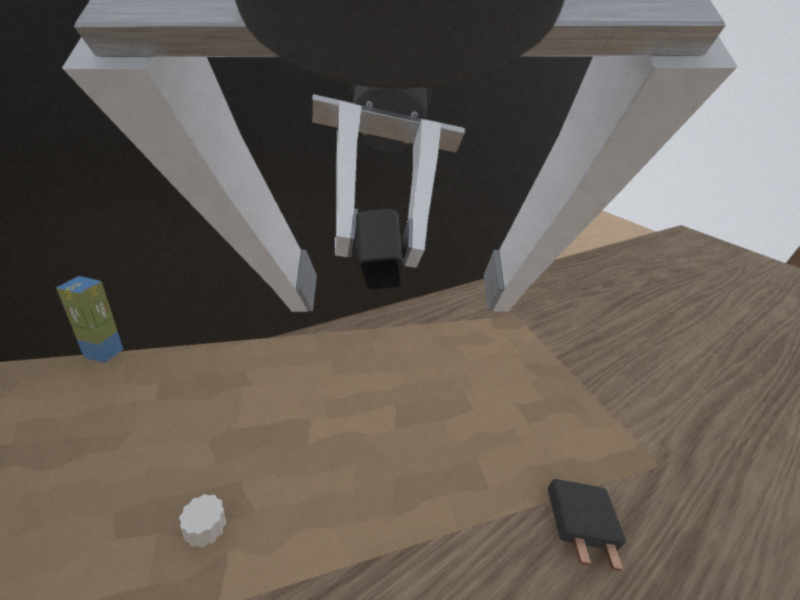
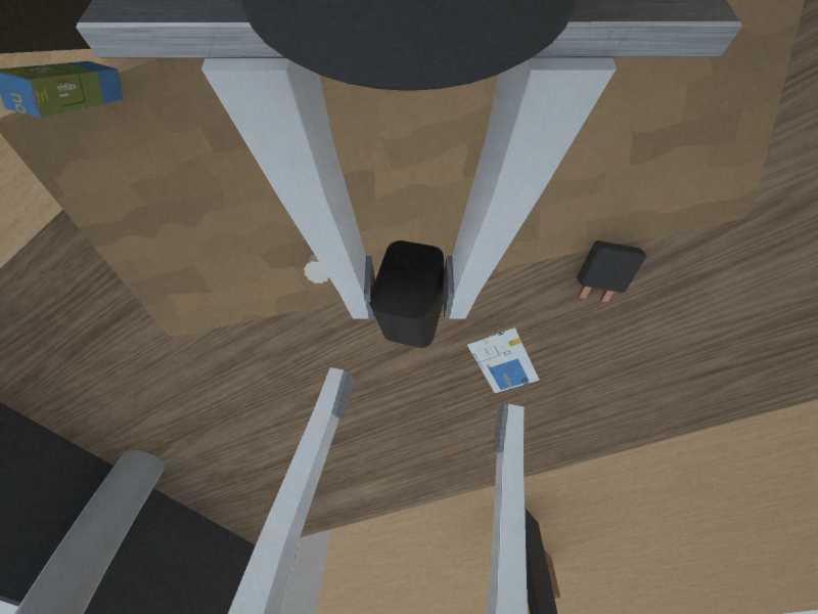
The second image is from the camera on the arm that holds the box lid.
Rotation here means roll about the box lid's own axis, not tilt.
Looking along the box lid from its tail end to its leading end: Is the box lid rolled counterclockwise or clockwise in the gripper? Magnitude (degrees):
Clockwise, 16.0°
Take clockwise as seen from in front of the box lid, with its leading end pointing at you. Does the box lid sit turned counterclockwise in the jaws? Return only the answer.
Yes
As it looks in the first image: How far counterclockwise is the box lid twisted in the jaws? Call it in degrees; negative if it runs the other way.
16.0
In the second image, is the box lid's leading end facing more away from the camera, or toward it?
Away
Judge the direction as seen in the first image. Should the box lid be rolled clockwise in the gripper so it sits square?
Yes
